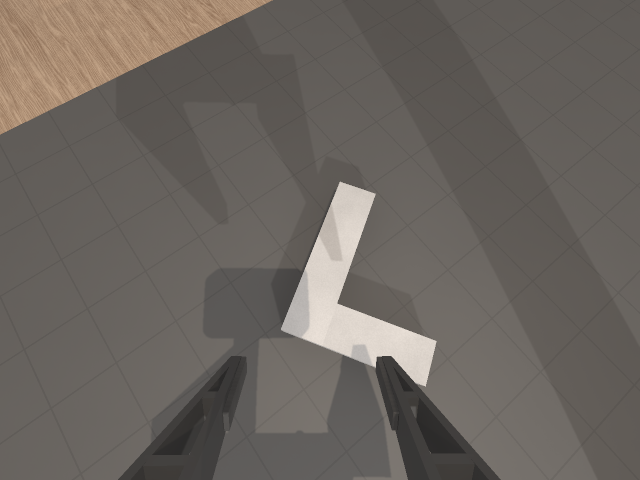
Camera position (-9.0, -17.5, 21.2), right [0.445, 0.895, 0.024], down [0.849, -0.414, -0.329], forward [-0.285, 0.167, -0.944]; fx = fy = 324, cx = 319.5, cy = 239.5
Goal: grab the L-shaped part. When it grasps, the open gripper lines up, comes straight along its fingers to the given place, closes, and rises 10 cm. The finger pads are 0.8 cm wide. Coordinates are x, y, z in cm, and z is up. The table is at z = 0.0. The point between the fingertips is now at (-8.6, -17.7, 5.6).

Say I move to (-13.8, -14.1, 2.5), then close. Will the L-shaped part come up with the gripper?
No

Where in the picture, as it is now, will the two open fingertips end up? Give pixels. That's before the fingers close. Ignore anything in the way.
(280, 250) and (375, 250)

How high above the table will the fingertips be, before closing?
2.5 cm

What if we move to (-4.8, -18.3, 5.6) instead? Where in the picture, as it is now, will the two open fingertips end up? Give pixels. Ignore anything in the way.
(268, 460) and (408, 459)

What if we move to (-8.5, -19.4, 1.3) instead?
(233, 377) and (336, 377)

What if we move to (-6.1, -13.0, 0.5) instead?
(352, 363) and (448, 363)
